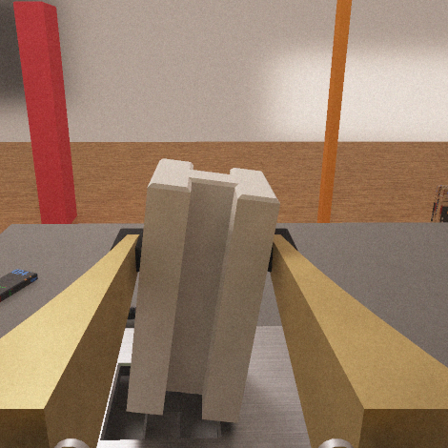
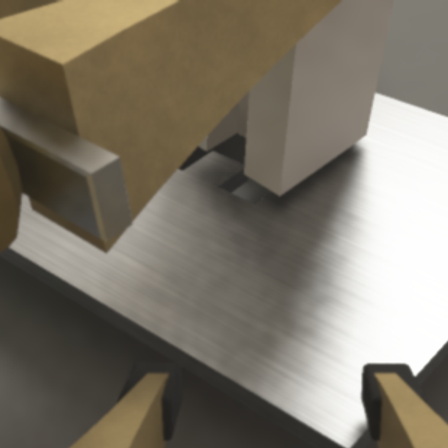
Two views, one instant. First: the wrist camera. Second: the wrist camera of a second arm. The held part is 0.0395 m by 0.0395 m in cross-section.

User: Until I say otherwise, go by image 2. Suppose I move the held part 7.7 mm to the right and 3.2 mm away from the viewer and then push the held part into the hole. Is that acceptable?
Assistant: Not yet. That move goes the wrong way. Swing the held part's upper end 6° to the left and 4° away from the viewer, pivoting on its tip. Move the held part 7.7 mm to the left and 3.2 mm away from the viewer. Then push it straight in.
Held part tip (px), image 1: (184, 382)
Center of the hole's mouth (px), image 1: (164, 396)
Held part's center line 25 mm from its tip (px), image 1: (192, 328)
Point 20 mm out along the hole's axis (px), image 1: (162, 353)
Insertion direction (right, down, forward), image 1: [0.00, 0.94, 0.34]
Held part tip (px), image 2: (271, 136)
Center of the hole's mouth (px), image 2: (245, 144)
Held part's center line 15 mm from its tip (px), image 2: (275, 90)
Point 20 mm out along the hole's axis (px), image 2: (241, 81)
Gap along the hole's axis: 4.1 mm
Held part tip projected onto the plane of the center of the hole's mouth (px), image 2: (271, 149)
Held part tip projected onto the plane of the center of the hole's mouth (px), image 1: (184, 391)
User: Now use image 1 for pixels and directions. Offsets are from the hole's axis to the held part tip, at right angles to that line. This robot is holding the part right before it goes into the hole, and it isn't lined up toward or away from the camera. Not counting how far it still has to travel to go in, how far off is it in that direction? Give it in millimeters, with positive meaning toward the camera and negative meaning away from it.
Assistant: -2.2 mm
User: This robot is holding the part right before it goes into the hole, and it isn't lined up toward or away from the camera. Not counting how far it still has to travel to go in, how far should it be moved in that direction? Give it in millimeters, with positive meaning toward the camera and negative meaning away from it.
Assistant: +2.2 mm
